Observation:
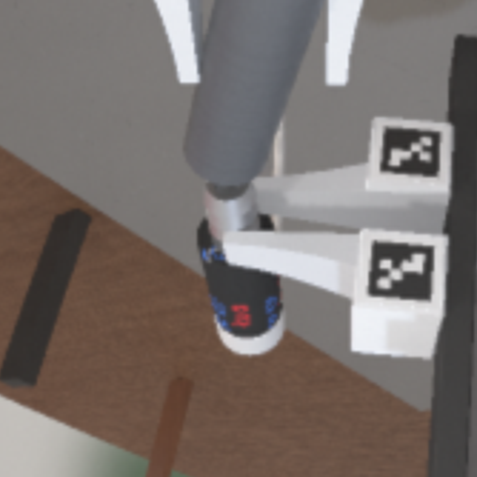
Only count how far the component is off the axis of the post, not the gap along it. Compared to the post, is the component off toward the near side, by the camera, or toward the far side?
Toward the far side, 1.6 mm.
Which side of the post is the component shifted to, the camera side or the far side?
The far side, 1.6 mm.
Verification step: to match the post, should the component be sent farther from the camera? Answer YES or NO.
NO
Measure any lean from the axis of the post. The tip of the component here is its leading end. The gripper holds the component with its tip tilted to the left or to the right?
The tip is tilted to the left.
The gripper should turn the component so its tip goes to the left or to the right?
So the tip goes to the right.
